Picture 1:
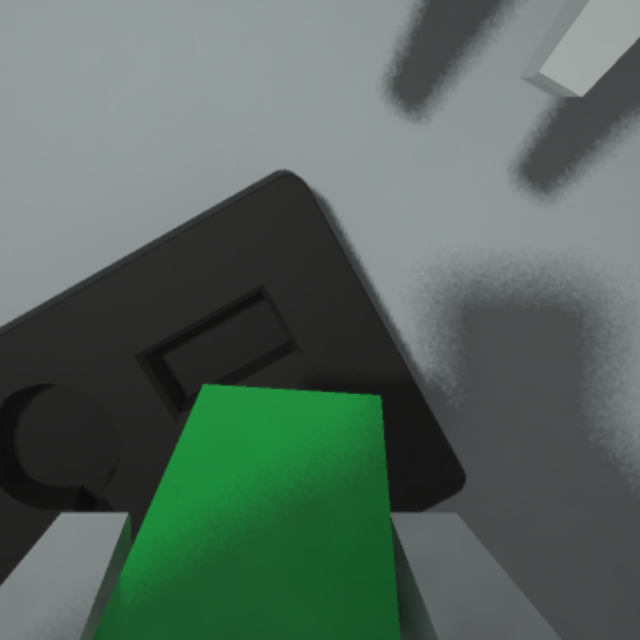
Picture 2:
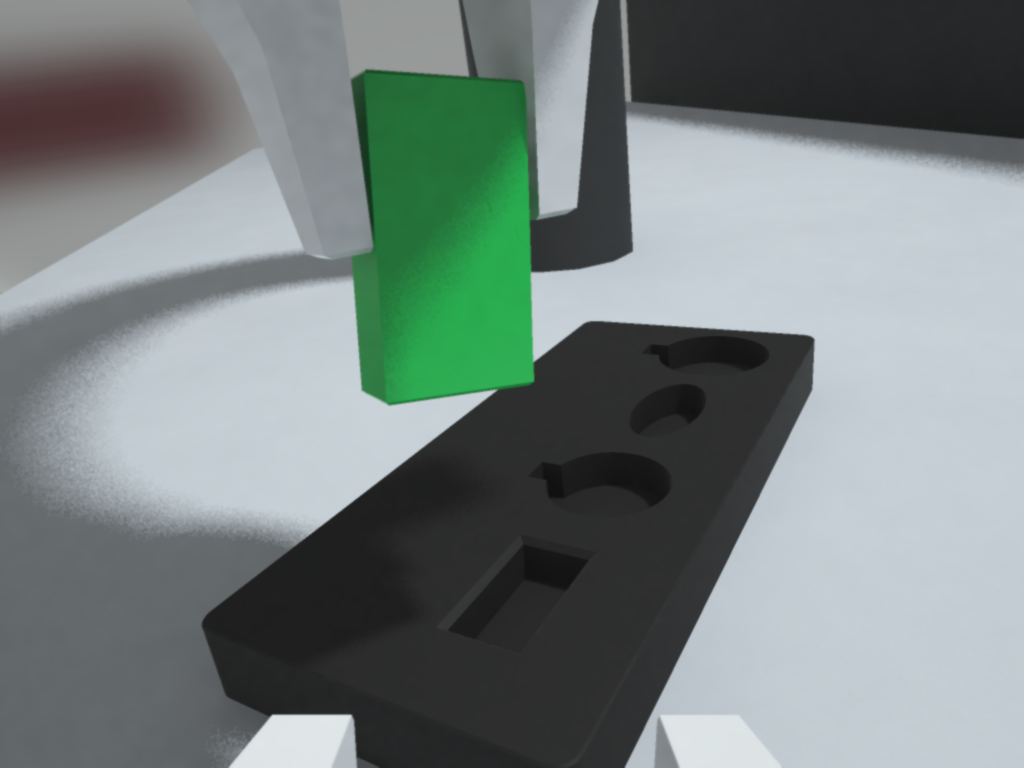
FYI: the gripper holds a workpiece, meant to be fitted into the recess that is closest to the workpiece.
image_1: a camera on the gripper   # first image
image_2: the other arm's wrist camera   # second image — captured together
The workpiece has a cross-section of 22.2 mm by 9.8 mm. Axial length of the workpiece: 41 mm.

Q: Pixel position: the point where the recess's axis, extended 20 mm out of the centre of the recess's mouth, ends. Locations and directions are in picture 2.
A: (507, 490)
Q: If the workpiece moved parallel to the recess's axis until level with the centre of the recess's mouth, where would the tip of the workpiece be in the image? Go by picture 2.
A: (487, 633)
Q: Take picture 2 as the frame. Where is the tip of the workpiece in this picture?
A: (448, 389)
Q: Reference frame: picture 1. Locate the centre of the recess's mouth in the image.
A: (219, 355)
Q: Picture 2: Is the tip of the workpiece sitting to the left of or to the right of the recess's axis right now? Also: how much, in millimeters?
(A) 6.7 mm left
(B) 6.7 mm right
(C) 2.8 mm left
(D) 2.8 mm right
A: A
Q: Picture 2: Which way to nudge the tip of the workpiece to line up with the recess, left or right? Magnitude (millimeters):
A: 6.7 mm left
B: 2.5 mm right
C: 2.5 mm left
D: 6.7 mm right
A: D
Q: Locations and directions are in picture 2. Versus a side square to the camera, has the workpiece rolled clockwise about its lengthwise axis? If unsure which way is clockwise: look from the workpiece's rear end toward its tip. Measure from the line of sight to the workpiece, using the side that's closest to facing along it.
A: No
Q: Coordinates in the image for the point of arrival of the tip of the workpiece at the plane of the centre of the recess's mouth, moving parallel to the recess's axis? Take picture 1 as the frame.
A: (272, 322)
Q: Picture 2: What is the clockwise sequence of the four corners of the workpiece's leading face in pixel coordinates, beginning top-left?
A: (366, 394), (499, 375), (529, 385), (389, 405)
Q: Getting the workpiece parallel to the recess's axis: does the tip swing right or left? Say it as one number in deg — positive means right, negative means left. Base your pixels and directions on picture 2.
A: 6
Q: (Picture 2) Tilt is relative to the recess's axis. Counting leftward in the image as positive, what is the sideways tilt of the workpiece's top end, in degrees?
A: -6°
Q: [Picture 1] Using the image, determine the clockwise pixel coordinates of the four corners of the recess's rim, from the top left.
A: (142, 358), (260, 292), (296, 353), (179, 417)
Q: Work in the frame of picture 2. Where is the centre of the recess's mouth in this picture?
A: (520, 588)
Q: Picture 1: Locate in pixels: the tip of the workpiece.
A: (290, 421)
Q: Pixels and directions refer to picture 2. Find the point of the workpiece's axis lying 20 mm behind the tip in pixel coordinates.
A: (441, 245)
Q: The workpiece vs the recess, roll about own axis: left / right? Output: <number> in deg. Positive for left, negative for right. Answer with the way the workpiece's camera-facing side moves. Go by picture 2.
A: 29
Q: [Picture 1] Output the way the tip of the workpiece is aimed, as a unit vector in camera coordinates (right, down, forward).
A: [0.14, -0.29, 0.95]
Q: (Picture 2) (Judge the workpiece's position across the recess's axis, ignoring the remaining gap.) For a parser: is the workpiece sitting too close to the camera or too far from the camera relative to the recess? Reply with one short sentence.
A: It is too close to the camera.
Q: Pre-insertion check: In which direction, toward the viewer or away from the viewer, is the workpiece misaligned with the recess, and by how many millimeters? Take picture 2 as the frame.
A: Toward the viewer, 10.3 mm
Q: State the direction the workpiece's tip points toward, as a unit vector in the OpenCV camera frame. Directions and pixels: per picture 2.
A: [0.03, 0.98, 0.21]
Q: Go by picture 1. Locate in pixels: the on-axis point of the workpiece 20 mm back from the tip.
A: (272, 534)
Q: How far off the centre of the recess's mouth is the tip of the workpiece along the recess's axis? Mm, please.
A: 43.8 mm
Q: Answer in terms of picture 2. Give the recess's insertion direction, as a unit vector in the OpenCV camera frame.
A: [0.12, 0.91, 0.39]
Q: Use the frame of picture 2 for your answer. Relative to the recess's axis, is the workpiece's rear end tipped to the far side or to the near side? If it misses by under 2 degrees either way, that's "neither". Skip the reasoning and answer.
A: Far side
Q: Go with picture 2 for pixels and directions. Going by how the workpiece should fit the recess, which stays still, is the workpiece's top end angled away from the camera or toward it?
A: The top end is angled 11 degrees away from the camera.
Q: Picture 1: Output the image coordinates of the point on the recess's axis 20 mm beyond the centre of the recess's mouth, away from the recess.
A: (216, 396)
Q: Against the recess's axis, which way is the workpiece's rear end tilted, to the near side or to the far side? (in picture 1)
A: Far side
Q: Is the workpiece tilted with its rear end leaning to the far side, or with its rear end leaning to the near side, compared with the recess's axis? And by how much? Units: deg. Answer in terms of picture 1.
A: 7 degrees to the far side
